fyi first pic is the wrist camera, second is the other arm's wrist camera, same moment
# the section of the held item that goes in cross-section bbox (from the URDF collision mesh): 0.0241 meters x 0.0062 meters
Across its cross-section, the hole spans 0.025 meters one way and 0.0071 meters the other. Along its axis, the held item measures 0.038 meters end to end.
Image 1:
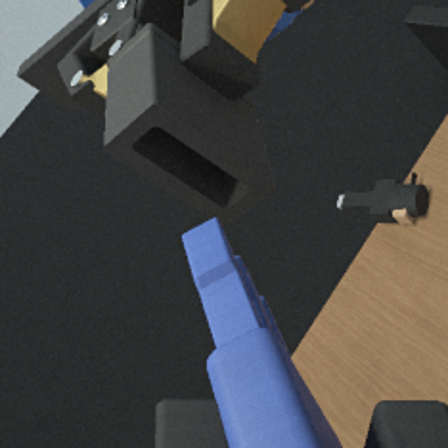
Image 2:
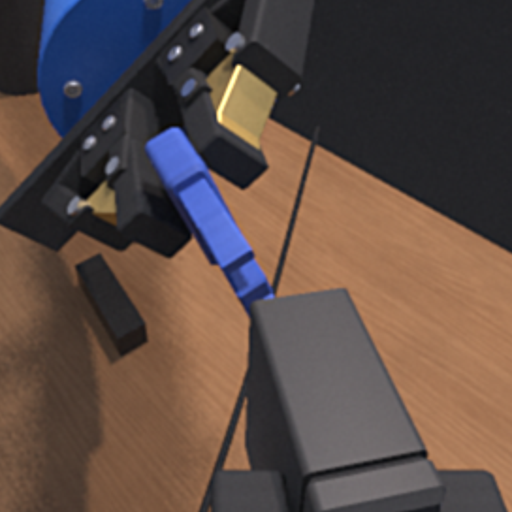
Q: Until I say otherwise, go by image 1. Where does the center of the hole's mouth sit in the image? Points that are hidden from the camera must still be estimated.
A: (192, 169)
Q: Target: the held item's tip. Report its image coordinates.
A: (226, 271)
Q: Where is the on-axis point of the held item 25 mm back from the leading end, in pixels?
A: (283, 423)
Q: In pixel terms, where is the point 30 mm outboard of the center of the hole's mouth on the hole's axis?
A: (211, 322)
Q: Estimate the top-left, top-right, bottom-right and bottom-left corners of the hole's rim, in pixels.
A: (129, 147), (155, 124), (252, 190), (225, 210)
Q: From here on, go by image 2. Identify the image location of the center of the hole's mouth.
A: (293, 373)
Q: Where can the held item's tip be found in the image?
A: (256, 295)
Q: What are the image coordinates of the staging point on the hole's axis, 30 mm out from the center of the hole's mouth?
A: (245, 235)
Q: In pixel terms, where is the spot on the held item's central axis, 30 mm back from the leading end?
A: (195, 197)
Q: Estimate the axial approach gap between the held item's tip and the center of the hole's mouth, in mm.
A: 19.6 mm
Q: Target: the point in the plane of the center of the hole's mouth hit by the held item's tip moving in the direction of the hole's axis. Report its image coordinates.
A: (288, 394)
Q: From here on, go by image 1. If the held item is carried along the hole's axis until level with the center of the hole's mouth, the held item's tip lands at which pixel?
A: (212, 179)
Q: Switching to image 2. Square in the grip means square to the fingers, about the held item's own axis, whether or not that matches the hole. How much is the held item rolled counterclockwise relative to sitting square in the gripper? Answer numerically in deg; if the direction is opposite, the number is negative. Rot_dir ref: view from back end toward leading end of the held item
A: 26
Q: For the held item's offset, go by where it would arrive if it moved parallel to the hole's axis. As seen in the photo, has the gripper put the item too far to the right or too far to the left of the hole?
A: It has put it too far to the left.
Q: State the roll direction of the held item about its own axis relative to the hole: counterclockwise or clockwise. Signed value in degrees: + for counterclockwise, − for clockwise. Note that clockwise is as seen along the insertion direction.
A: -22
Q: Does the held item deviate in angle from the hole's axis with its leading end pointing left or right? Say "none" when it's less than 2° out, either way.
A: Right
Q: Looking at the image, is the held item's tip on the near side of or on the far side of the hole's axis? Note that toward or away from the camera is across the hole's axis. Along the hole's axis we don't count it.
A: Far side
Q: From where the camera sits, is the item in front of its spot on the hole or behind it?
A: behind
